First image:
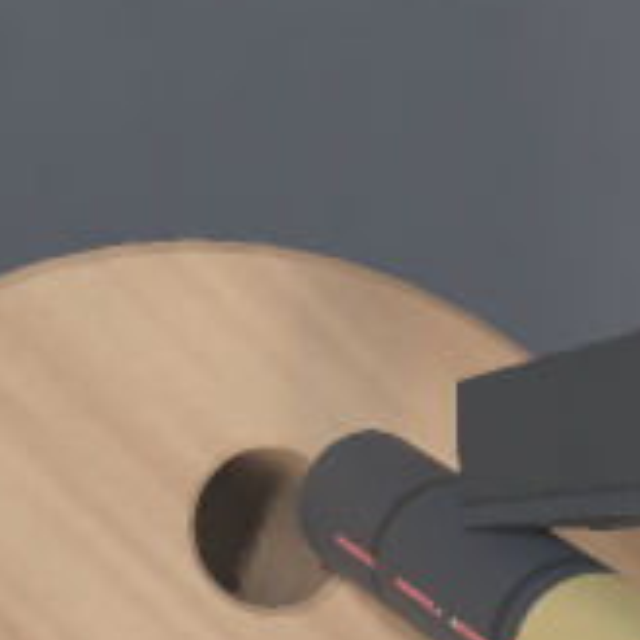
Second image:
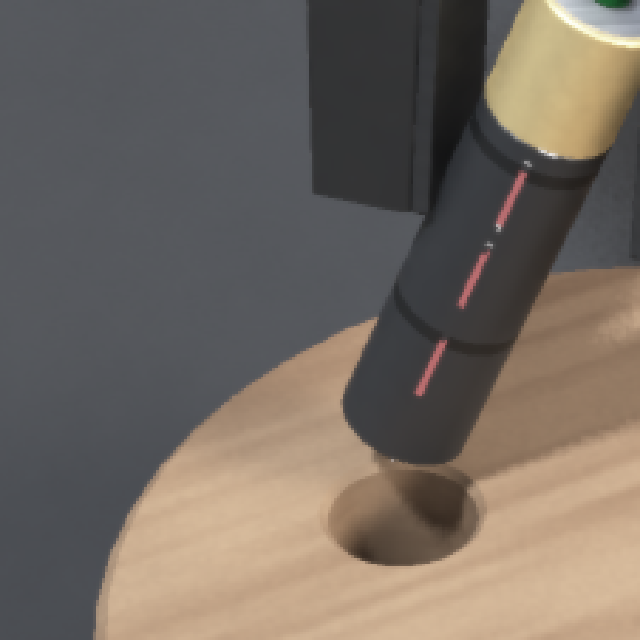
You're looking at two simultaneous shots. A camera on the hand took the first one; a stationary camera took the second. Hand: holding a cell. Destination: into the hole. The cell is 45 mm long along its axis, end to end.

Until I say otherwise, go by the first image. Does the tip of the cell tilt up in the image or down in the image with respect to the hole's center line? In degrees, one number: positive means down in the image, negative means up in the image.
-22
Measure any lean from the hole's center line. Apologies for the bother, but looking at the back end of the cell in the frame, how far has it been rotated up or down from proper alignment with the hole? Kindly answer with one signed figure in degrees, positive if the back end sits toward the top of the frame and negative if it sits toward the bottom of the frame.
-22°
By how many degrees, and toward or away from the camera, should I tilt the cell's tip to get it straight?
3 degrees, away from the camera.
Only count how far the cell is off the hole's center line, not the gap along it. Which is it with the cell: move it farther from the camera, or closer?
Move it closer to the camera, 5.4 mm.
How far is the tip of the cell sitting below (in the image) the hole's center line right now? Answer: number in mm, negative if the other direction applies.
-0.8
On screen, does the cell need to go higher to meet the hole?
No
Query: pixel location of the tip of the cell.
(361, 498)
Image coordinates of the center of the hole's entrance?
(274, 526)
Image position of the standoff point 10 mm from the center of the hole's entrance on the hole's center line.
(318, 518)
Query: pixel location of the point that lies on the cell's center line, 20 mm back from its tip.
(490, 587)
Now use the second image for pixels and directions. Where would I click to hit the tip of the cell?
(402, 423)
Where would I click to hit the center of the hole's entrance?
(402, 511)
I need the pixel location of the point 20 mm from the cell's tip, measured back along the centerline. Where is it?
(490, 237)
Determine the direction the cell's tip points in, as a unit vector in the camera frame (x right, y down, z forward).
[-0.39, 0.69, 0.61]
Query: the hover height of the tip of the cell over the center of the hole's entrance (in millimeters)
4.6
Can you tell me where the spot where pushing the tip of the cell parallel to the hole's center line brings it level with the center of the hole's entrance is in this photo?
(404, 467)
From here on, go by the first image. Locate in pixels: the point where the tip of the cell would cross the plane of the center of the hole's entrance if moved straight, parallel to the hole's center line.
(340, 502)
